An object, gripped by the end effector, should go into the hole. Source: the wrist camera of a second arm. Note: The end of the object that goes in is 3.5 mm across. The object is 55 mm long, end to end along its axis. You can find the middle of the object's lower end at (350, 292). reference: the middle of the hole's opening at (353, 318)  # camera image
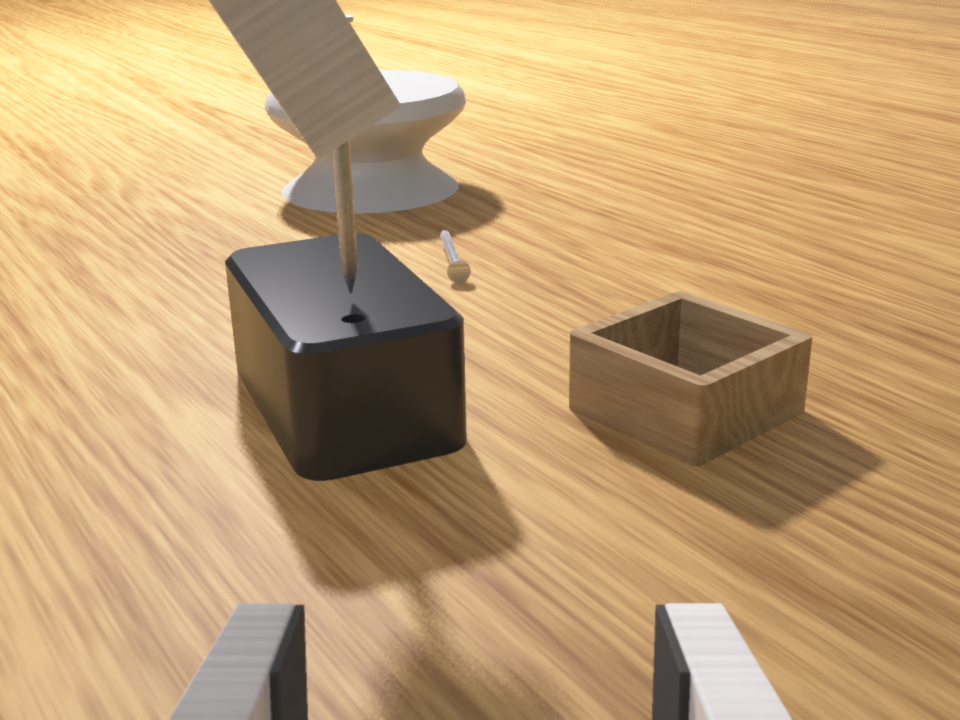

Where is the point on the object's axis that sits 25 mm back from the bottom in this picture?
(342, 171)
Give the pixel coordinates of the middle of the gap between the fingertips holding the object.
(353, 120)
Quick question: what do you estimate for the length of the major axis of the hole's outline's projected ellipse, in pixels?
24 px
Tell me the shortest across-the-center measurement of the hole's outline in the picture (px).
9 px
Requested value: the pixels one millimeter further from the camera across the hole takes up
1.9
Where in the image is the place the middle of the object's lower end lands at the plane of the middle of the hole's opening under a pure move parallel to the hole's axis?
(351, 300)
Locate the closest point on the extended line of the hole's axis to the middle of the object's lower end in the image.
(352, 311)
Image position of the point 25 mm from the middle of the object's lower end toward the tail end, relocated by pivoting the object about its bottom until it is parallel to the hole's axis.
(342, 173)
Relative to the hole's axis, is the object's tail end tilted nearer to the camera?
no
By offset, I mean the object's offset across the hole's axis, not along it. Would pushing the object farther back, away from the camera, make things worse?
Yes
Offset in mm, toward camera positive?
-10.3 mm
